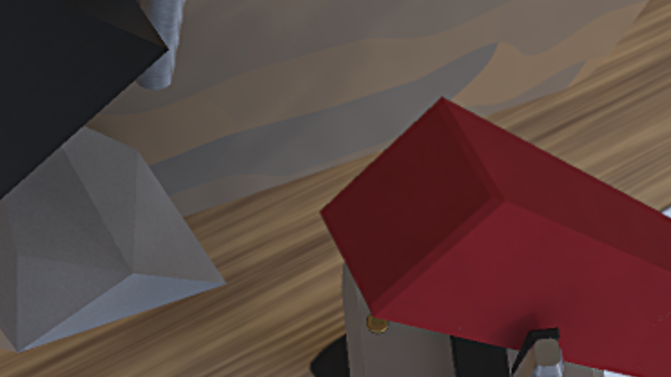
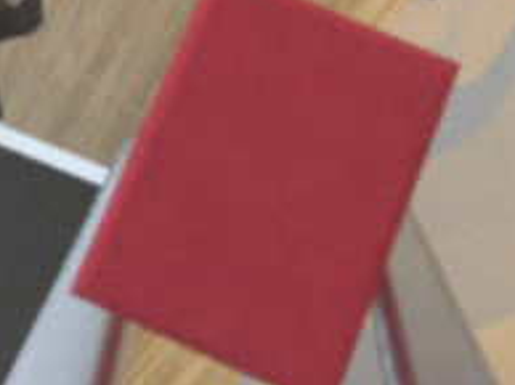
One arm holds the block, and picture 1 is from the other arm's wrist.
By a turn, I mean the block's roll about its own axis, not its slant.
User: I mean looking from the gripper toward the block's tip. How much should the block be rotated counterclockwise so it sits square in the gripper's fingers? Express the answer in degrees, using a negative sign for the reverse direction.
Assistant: 23

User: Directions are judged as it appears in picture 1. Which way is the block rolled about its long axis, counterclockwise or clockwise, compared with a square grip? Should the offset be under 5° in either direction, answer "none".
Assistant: Counterclockwise

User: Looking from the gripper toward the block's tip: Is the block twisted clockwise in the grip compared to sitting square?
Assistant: Yes
